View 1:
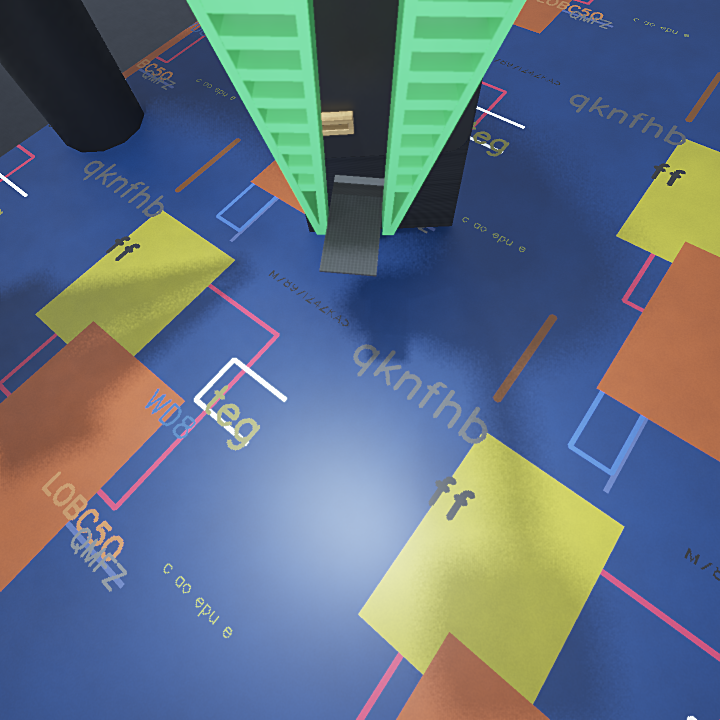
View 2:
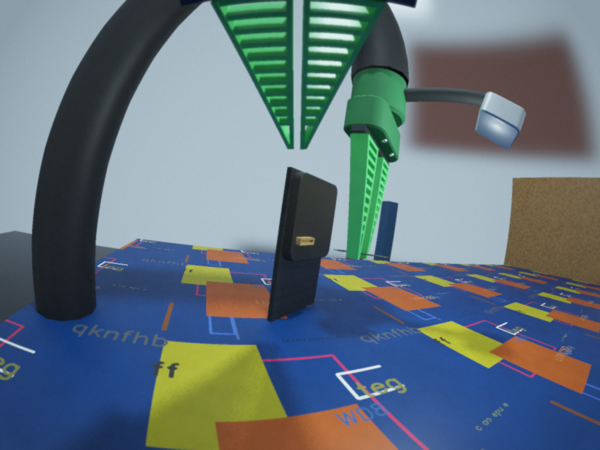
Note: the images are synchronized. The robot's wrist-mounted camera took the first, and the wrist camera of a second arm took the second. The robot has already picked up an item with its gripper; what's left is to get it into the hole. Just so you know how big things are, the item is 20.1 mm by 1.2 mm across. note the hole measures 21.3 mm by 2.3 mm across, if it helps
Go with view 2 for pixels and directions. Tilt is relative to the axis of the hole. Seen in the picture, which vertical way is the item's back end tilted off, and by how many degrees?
Up, 2°
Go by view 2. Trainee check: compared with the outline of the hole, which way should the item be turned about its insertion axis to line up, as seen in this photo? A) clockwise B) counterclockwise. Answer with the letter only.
B
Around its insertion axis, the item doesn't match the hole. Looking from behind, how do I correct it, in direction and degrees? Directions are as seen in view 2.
Counter-clockwise by 4°
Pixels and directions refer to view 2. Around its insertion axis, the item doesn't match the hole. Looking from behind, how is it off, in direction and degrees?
Clockwise by 4°
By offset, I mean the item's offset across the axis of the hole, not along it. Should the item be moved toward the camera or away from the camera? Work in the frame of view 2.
toward the camera
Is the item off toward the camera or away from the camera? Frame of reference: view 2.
away from the camera
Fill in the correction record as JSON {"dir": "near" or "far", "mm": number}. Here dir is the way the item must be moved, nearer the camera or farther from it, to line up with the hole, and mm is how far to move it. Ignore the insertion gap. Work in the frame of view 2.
{"dir": "near", "mm": 16}
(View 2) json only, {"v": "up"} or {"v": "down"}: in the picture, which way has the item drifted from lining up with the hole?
{"v": "down"}
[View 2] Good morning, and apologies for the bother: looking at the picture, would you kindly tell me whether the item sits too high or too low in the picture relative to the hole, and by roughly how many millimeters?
Too low, by 2 mm
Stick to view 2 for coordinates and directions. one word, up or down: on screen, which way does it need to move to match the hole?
up
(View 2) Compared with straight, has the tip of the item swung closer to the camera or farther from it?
farther
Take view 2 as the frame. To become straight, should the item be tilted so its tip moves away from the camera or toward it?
It should be tilted so its tip moves toward the camera.
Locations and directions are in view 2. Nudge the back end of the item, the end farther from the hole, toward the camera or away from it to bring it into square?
Away from it
